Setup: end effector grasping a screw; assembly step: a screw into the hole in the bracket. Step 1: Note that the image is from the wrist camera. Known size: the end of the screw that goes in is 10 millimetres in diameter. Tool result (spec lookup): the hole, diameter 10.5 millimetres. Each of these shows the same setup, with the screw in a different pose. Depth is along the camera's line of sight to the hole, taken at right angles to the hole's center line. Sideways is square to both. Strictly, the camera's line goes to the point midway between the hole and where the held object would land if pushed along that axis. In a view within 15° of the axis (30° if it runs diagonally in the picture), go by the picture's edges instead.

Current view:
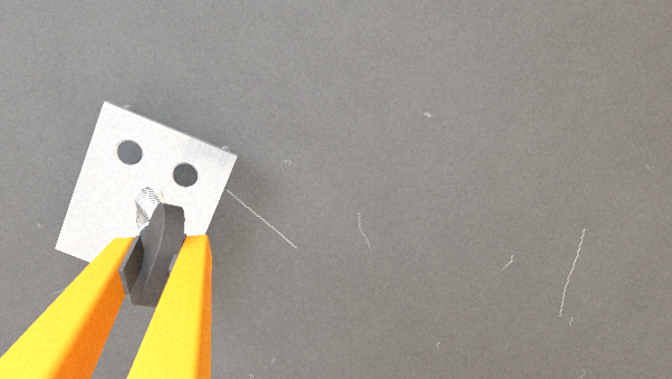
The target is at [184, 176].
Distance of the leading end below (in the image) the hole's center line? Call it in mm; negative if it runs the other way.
-2

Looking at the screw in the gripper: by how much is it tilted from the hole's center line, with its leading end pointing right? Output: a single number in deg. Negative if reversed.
-21

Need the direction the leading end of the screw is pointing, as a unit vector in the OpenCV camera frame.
[-0.35, -0.34, 0.88]

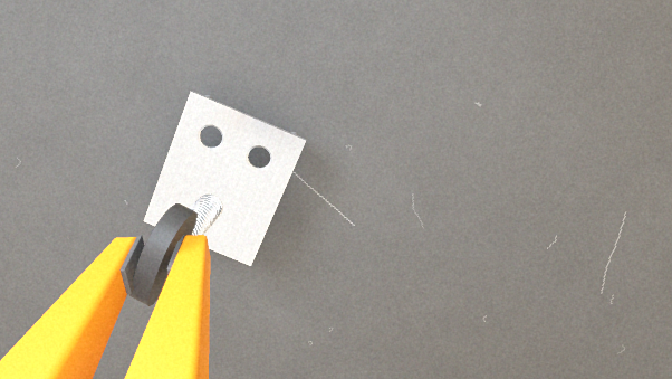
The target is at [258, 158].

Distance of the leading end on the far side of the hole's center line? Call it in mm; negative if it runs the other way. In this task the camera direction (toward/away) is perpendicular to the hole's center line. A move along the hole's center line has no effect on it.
+5

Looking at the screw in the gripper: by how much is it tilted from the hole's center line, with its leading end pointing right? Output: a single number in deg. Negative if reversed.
+6

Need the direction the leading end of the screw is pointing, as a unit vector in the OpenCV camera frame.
[0.21, -0.24, 0.95]

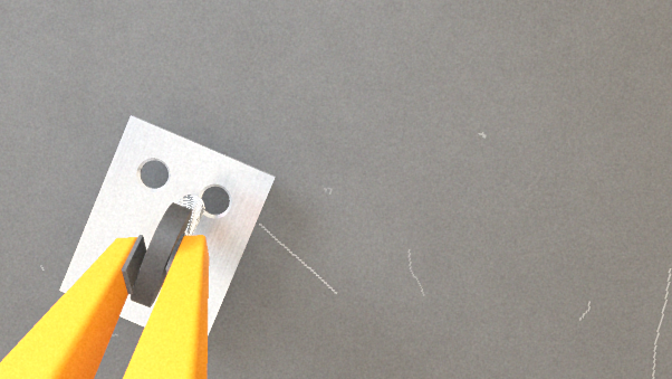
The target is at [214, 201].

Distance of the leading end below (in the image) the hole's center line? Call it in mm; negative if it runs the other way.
+2

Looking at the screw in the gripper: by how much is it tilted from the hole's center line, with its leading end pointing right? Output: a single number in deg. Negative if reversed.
0

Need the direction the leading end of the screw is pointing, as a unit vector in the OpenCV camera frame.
[0.02, -0.23, 0.97]

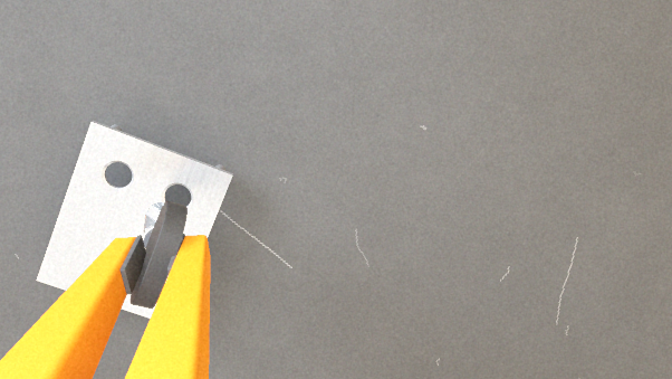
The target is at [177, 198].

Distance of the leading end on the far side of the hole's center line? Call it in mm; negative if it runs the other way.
+2

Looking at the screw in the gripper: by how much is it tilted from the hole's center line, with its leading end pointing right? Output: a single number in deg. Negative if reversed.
-10

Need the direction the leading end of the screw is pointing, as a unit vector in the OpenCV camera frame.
[-0.28, -0.15, 0.95]

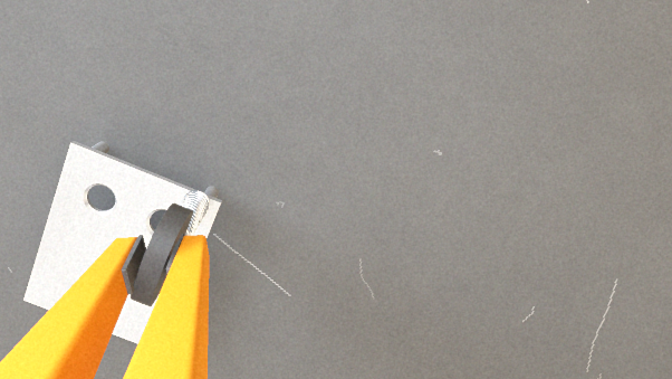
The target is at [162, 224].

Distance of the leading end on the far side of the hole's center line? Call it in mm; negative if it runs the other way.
-15

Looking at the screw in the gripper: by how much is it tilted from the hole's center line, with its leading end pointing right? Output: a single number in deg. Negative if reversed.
0

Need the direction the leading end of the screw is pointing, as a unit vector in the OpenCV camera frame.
[0.07, -0.28, 0.96]
